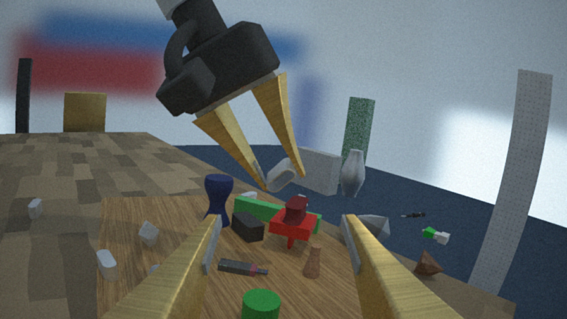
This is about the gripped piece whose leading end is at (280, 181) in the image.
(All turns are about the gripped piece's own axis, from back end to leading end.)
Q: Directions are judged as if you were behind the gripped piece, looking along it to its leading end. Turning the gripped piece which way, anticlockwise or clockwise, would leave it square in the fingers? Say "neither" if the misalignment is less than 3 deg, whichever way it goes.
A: anticlockwise

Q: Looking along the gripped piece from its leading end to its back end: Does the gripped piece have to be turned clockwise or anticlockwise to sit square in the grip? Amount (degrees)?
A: 21 deg clockwise
